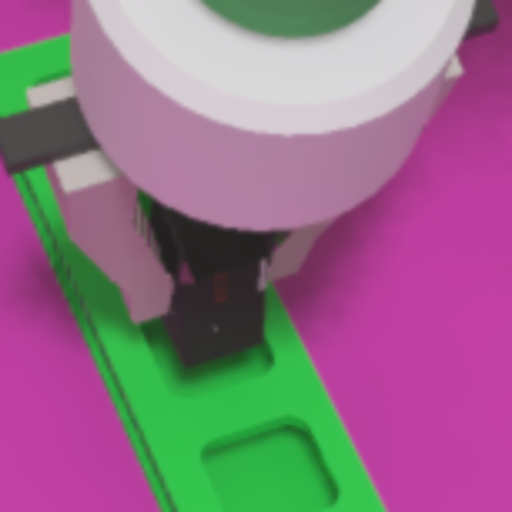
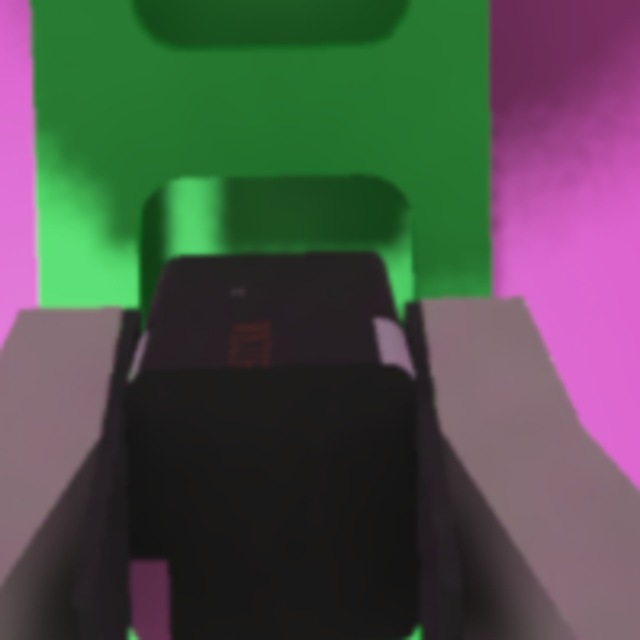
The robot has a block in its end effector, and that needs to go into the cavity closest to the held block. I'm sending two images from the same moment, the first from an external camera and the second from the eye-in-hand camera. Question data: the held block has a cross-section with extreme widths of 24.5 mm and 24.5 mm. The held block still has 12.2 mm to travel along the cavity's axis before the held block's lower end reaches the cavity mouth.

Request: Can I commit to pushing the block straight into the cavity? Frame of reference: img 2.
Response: Yes. It's lined up and straight, so guide it straight in.
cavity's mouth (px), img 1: (207, 342)
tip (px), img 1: (209, 322)
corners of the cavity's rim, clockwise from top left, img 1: (134, 316), (239, 283), (281, 369), (174, 404)
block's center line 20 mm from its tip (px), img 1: (209, 277)
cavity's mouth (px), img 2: (277, 313)
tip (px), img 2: (276, 363)
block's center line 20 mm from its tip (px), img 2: (275, 431)
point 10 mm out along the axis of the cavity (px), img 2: (276, 339)
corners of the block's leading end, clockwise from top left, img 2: (160, 255), (387, 249), (391, 470), (166, 476)
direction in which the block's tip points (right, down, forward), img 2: [-0.02, -0.07, 1.00]
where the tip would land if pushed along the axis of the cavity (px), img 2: (277, 329)
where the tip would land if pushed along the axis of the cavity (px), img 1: (209, 348)

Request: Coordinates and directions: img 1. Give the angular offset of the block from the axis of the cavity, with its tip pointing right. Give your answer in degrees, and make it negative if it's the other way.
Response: 0
